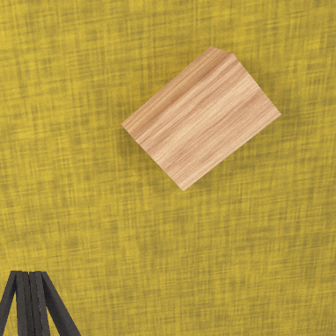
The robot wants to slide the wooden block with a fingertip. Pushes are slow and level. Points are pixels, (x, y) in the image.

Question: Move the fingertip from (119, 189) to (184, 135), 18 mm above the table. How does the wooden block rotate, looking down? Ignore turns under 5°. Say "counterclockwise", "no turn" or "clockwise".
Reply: no turn
